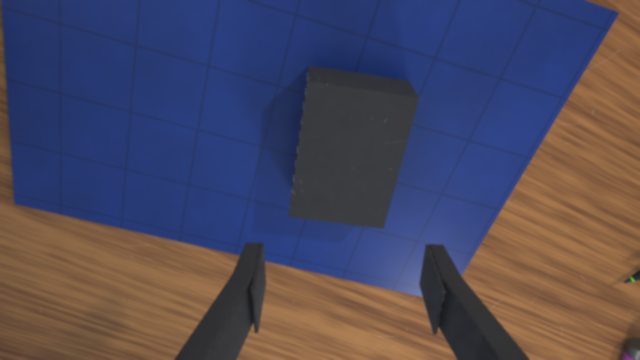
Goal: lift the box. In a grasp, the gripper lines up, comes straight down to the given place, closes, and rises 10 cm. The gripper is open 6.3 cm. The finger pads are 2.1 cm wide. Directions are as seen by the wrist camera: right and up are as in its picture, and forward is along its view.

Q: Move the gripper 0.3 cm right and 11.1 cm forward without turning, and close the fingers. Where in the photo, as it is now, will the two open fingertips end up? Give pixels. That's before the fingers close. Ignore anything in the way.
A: (291, 230) and (387, 231)

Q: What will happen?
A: The fingers miss it, and close on air.
